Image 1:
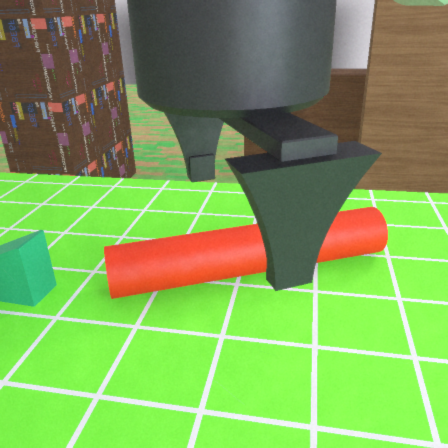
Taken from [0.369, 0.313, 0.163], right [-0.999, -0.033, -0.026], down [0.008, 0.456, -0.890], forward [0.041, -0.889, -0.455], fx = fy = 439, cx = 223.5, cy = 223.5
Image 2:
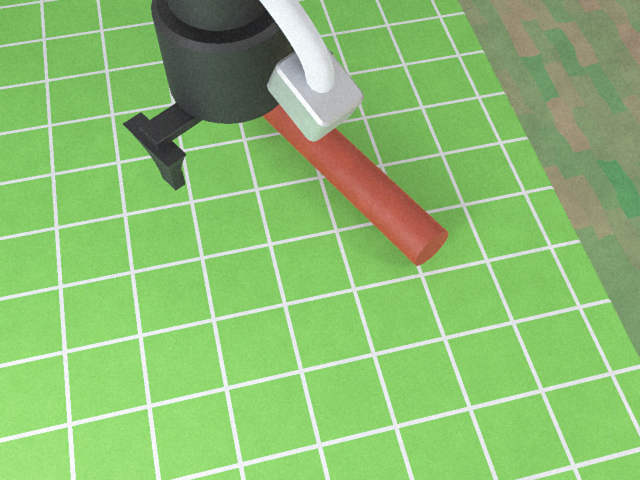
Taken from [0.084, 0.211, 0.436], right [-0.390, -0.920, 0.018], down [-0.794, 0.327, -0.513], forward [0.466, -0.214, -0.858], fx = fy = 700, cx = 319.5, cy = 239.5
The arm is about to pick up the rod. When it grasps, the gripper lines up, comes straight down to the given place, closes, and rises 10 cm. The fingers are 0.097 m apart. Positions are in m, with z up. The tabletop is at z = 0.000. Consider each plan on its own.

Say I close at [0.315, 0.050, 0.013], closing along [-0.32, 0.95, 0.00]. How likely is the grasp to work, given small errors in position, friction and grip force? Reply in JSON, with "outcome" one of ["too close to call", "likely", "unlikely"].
{"outcome": "likely"}

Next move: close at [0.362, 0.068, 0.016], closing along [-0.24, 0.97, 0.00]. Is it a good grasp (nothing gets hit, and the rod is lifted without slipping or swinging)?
Yes.

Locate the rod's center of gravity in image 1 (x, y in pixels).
[250, 249]

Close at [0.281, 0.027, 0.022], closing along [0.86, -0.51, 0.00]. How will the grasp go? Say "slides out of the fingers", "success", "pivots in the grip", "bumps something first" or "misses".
slides out of the fingers

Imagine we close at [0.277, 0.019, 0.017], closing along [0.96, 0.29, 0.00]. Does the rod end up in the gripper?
No

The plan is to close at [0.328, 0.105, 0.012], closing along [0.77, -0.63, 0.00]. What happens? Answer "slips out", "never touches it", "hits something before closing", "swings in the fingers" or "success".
hits something before closing
